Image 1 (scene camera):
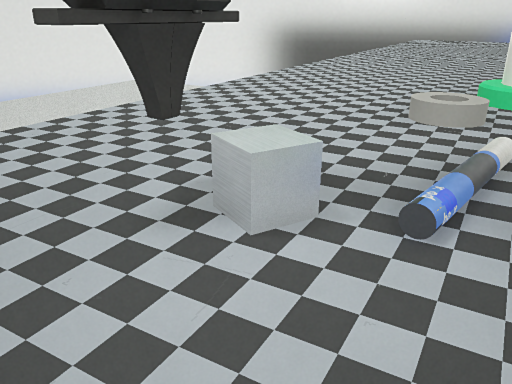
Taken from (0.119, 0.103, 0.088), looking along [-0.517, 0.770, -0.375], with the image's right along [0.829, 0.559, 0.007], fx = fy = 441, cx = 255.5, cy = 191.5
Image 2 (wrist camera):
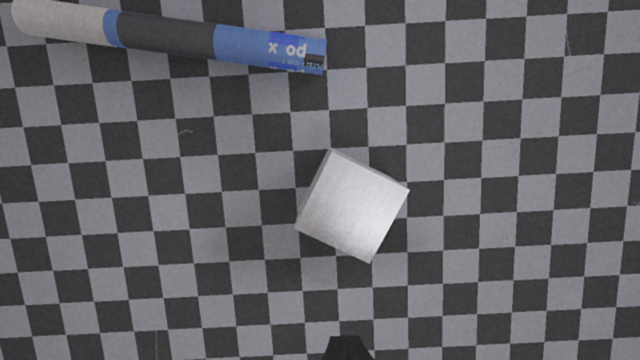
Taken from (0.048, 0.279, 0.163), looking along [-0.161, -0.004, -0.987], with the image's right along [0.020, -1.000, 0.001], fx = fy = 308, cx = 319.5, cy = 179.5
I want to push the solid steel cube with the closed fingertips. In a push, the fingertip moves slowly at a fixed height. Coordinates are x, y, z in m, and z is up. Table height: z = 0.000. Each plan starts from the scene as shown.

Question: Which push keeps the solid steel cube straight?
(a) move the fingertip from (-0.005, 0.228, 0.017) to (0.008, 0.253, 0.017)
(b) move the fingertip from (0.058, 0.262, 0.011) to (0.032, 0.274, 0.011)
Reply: (a)
